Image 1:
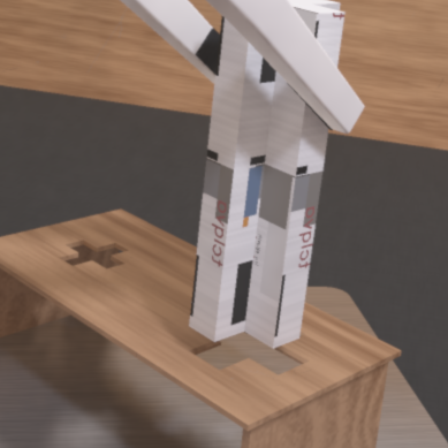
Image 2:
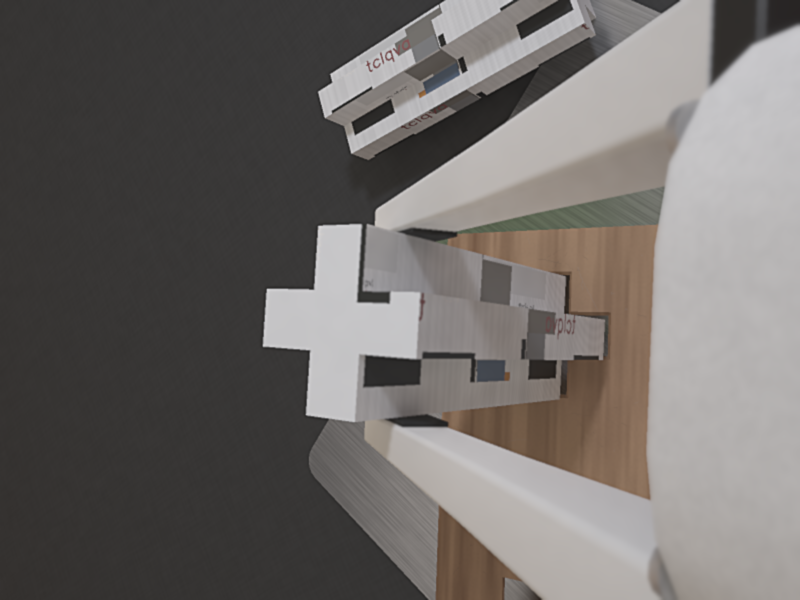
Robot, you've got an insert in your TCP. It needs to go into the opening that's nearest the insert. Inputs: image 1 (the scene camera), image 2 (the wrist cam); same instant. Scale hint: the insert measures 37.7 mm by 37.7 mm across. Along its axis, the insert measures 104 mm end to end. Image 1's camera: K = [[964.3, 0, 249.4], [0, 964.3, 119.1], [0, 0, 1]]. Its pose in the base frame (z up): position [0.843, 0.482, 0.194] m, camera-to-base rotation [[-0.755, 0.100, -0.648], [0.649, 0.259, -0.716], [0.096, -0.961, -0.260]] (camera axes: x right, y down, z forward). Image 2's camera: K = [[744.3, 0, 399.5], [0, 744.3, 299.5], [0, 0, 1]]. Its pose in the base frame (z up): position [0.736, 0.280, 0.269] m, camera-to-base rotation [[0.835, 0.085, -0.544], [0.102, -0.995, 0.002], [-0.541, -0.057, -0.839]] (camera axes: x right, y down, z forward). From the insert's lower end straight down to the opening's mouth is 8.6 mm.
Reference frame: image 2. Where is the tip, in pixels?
(544, 336)
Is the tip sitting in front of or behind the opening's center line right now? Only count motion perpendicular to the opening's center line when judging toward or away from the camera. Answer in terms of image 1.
In front
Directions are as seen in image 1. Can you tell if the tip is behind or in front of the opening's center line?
In front
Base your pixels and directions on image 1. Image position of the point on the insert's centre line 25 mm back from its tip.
(253, 247)
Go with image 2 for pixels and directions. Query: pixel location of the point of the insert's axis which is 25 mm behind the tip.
(509, 334)
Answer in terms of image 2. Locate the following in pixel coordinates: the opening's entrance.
(548, 333)
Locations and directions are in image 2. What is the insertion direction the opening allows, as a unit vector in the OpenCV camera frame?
[0.54, 0.06, 0.84]
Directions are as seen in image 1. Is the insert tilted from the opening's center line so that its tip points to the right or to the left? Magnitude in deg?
Left, 1°
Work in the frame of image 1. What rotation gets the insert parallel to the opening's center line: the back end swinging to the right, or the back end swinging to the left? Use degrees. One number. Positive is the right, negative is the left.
-1
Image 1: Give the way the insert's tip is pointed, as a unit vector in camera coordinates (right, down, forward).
[-0.11, 0.96, 0.26]
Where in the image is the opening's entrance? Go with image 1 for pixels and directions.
(248, 342)
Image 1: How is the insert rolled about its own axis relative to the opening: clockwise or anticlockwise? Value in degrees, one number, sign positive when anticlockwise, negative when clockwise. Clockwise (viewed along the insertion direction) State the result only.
-1
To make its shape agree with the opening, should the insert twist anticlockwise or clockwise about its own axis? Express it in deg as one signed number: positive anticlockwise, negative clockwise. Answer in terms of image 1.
1
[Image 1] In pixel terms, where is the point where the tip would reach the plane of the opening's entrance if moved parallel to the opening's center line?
(242, 342)
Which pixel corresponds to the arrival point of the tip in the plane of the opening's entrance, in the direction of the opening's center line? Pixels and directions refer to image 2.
(554, 337)
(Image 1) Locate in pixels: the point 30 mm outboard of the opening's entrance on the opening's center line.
(257, 257)
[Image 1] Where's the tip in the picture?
(244, 318)
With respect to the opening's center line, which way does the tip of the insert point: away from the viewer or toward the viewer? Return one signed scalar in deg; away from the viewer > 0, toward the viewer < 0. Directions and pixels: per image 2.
-1
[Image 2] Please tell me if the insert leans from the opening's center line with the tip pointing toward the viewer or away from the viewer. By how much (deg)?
Toward, 1°
